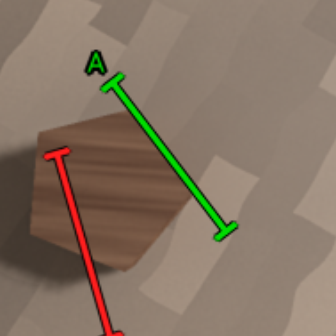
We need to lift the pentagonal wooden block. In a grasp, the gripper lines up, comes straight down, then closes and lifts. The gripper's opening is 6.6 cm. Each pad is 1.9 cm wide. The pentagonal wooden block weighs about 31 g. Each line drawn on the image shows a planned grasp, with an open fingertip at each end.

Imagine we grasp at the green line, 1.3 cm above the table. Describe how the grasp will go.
It's held firmly, and lifts cleanly.
